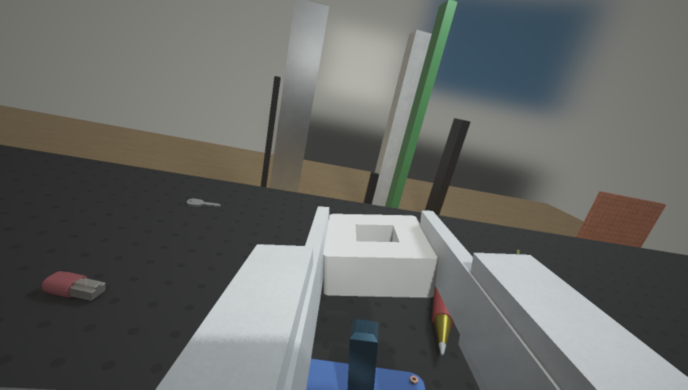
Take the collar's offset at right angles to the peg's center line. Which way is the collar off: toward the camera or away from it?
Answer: Away from the camera, 3 mm.

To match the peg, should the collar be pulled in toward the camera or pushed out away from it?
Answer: Pulled in

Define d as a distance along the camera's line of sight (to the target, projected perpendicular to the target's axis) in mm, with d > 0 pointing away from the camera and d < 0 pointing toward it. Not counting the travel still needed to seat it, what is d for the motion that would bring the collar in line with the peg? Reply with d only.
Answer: -3

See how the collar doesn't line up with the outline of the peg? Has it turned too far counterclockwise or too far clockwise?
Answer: counterclockwise

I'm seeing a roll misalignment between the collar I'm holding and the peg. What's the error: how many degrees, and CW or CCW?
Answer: 7° CCW

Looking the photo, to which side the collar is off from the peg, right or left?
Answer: Right
